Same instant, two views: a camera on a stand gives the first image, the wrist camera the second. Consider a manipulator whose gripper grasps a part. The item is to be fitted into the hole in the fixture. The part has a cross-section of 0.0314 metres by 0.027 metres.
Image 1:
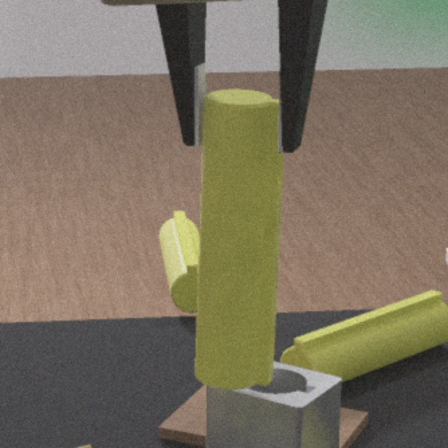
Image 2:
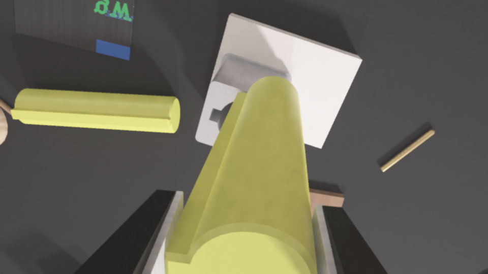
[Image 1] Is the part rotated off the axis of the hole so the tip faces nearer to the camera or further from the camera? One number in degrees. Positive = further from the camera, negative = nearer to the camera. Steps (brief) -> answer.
If it were straight, the part would be seen about 67° from end-on
It's seen about 66° from end-on
Its rear end leans 67 - 66 = 1° nearer to the camera, so its tip points further from the camera
=> 1
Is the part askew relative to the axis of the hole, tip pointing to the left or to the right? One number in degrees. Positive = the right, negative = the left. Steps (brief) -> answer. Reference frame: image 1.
Tip at (228, 377)
50 mm back along its center line: (232, 261)
If it were straight, that would be at (229, 260)
The difference has a component of 3.3 px to the right
At about 2.52 px/mm, that's 3.3 / 2.52 = 1.3 mm
Its rear end leans asin(1.3 / 50) = 1° that way, so its tip points to the left
=> -1
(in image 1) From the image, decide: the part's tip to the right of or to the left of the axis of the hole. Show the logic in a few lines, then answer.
Tip at (228, 377), hole at (274, 380)
Gap along the axis ≈ 5.8 mm
Pushed straight in, it lands at (227, 390)
Its miss has a component of 46.0 px to the left
Scale that way ≈ 2.44 px/mm
Offset = 46.0 / 2.44 = 18.9 mm
=> Left
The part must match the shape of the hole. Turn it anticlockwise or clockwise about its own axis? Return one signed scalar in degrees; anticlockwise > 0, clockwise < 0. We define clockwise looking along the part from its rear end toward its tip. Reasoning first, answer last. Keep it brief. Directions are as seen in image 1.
Across its tip, its midline runs from (194, 371) to (262, 383)
Matched to the hole, that would run from (198, 368) to (258, 386)
So it's rolled about 13° anticlockwise
=> -13
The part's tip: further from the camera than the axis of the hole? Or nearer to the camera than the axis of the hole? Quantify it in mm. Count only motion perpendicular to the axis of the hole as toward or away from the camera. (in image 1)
11.4 mm nearer
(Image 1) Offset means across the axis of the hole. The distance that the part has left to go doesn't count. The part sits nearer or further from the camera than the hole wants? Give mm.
Nearer, 11.4 mm.
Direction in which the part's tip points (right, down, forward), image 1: [-0.02, 0.95, 0.30]
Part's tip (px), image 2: (272, 101)
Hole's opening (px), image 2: (242, 124)
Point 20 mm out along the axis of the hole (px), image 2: (238, 139)
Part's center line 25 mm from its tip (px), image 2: (270, 118)
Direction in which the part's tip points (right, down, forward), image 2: [0.12, -0.40, 0.91]
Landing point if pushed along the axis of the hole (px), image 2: (272, 98)
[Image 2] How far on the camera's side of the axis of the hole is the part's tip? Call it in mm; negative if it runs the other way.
17.0
